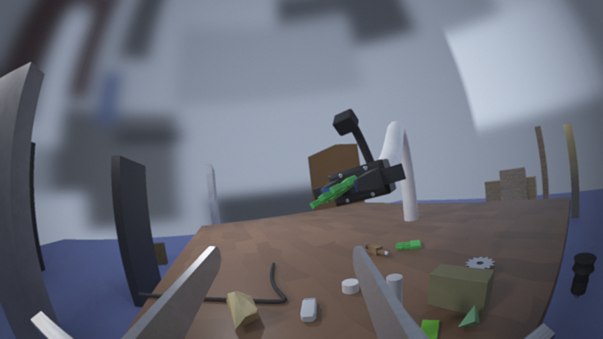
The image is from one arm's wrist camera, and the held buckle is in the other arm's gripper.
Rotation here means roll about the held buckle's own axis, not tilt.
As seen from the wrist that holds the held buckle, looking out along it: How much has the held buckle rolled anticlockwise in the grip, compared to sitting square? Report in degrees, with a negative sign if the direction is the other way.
-20.0
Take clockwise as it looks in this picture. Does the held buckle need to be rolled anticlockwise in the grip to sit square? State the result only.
no
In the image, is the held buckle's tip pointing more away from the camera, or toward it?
toward
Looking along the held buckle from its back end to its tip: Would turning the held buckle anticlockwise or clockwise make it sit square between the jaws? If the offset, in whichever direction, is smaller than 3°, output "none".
anticlockwise
